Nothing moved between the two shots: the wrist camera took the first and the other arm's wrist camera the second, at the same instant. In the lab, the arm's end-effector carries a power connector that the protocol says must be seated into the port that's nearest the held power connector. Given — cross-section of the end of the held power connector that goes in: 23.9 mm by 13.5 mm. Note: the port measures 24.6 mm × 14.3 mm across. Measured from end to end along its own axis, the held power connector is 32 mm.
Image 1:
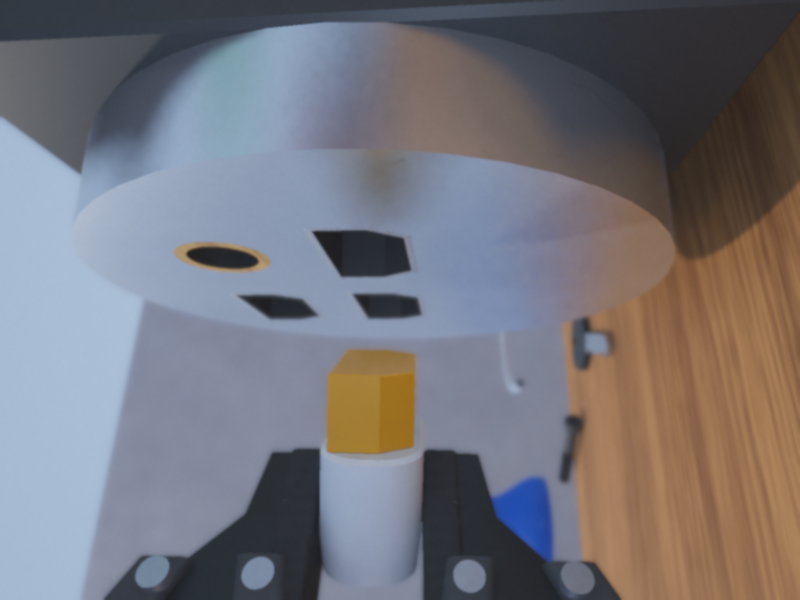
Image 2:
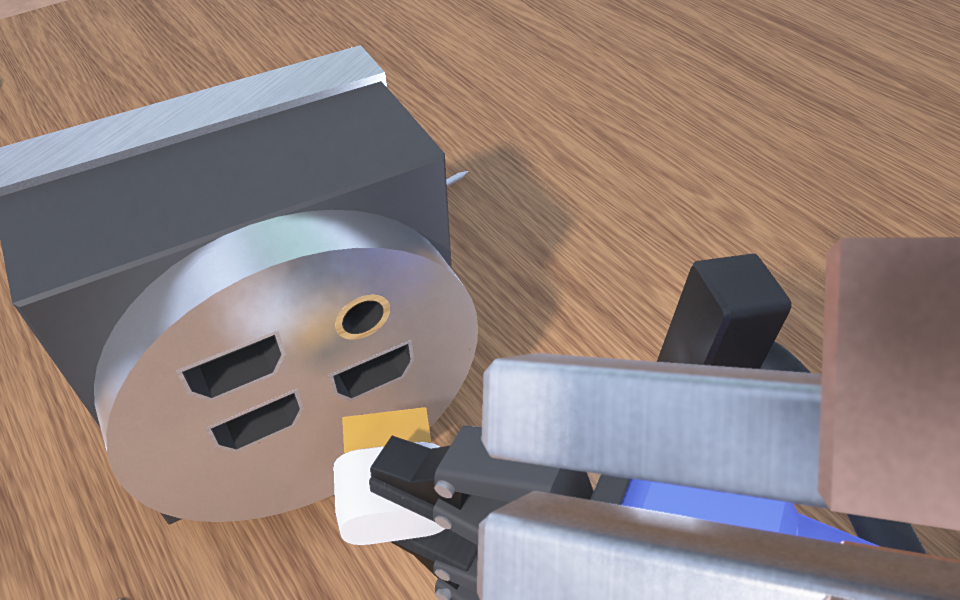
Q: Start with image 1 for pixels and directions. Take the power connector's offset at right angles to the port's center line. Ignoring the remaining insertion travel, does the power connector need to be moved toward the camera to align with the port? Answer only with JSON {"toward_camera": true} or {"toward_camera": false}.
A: {"toward_camera": true}
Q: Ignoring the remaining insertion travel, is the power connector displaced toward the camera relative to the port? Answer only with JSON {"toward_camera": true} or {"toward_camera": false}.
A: {"toward_camera": false}
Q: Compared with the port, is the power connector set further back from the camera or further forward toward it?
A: Further back
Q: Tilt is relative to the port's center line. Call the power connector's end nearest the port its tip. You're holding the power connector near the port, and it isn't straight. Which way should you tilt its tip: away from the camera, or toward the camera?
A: away
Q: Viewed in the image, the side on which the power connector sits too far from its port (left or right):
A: Right
